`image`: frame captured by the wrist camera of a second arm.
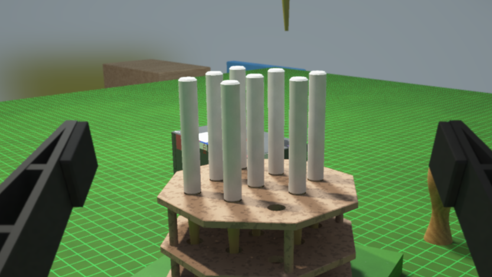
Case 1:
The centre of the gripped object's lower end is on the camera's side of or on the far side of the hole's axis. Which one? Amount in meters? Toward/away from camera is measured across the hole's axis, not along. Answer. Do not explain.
Camera's side, 0.0040 m
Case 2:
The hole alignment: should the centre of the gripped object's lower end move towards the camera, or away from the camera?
Away
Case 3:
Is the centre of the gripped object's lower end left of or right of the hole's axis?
Right
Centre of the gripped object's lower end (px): [286, 31]
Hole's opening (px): [276, 207]
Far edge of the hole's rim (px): [276, 204]
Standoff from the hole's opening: 0.0898 m
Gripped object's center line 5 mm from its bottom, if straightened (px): [286, 19]
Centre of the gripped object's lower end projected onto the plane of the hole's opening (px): [285, 210]
